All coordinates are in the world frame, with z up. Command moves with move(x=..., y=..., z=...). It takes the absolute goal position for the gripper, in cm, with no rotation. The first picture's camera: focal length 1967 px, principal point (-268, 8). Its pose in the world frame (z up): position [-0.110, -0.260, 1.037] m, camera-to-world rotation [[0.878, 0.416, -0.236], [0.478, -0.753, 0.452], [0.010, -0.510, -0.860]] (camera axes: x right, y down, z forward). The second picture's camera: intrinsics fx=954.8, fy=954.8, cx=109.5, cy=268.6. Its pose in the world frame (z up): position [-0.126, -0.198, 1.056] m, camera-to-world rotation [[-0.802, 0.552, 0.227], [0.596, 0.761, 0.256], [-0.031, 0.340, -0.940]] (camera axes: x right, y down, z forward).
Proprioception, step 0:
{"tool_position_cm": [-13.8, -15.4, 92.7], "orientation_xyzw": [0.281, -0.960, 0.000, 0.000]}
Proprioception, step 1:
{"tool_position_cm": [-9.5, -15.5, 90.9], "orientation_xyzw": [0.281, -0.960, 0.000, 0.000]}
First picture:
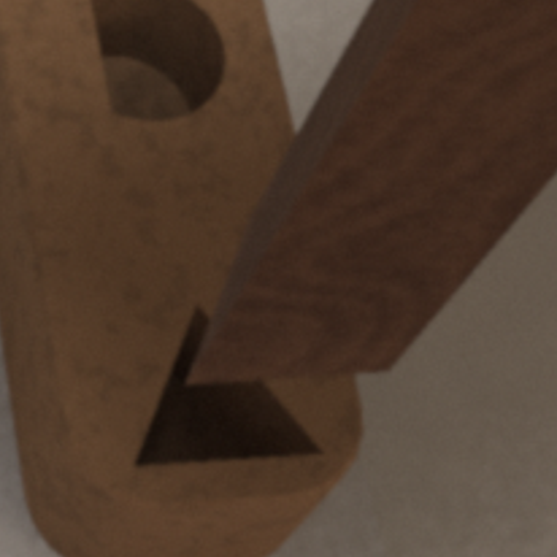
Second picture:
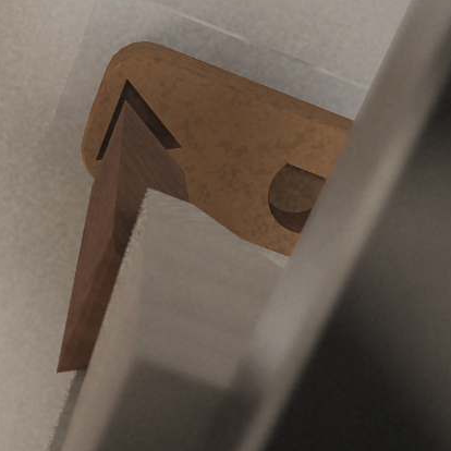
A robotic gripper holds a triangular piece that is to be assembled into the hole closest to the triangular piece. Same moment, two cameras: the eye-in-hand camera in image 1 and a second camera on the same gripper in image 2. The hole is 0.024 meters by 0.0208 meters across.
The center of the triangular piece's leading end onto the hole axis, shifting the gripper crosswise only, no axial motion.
move(x=-9.5, y=-15.5, z=90.9)

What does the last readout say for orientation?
[0.281, -0.960, 0.000, 0.000]

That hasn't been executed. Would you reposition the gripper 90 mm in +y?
move(x=-9.5, y=-6.5, z=90.9)

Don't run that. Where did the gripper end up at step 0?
[-13.8, -15.4, 92.7]
